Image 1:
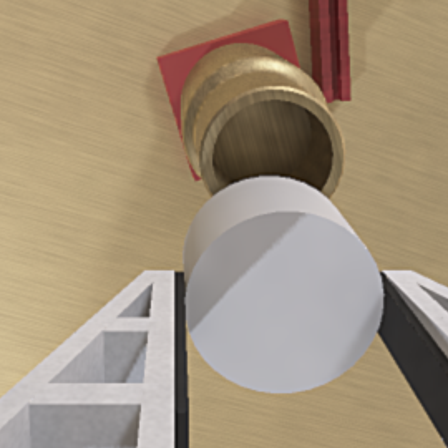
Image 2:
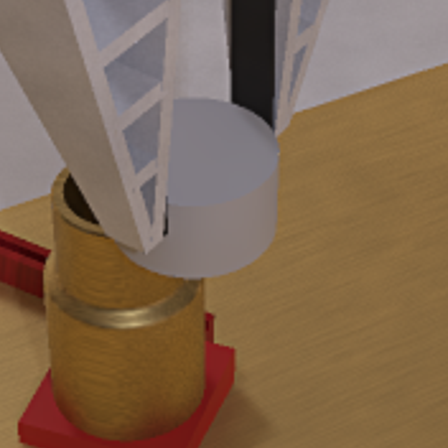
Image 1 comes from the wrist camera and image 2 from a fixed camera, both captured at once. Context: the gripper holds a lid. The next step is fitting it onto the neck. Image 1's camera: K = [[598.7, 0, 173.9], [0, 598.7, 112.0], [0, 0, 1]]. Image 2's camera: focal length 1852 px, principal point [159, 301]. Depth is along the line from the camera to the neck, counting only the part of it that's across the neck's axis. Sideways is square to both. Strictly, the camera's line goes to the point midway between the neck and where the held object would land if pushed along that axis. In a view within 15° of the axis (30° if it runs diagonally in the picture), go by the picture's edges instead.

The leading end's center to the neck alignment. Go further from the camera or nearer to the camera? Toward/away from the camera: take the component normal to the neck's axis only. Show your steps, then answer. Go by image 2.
Image 2: leading end at [193, 223], neck at [119, 189]
Image 1: leading end at [266, 256], neck at [272, 159]
Let g be the gap along the axis, d the offset away from image 2's camera, and s the offset to the right in image 2
s ≈ 14.2 mm
In image 2 it looks -7.0 mm out along the axis: 0.76 g + 0.65 d - 0.02 s = -7.0
In image 1 it looks -10.2 mm across the axis (right is positive): 0.99 d + 0.14 s = -10.2
Solving: g = 1.7 mm, d = -12.3 mm
So: further

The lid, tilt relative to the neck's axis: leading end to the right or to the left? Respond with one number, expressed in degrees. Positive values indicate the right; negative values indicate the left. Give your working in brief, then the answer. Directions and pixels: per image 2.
Leading end at [193, 223]
10 mm back along its center line: [193, 183]
If it were straight, that would be at [193, 183]
The difference has a component of 0.2 px to the right
At about 5.31 px/mm, that's 0.2 / 5.31 = 0.0 mm
Its tail end leans asin(0.0 / 10) = 0° that way
So: 0
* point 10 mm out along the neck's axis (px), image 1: [282, 175]
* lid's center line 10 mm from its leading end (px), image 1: [275, 281]
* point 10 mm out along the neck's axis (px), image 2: [117, 150]
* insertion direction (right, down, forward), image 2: [0.02, 0.72, 0.69]
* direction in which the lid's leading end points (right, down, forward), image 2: [0.02, 0.72, 0.69]
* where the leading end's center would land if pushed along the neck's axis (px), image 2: [193, 228]
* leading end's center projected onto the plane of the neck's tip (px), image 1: [265, 253]

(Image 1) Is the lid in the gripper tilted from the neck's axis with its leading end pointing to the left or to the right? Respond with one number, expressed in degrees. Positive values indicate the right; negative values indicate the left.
0

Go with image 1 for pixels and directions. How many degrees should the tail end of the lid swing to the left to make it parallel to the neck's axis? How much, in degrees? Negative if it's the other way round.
0
